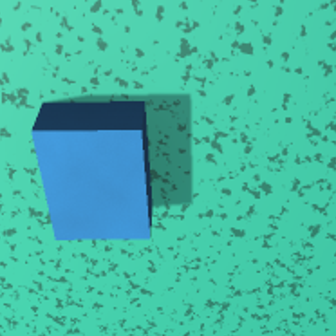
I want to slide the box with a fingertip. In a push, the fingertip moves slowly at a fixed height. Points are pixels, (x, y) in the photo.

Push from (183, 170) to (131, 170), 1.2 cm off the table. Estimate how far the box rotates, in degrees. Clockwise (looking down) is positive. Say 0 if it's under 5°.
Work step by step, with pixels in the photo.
In the photo, it goes mostly left.
The center of mass is at (98, 173).
The push's line passes through the center of mass.
Pushing left, through the center of mass, slides it with almost no turn.
Answer: 0
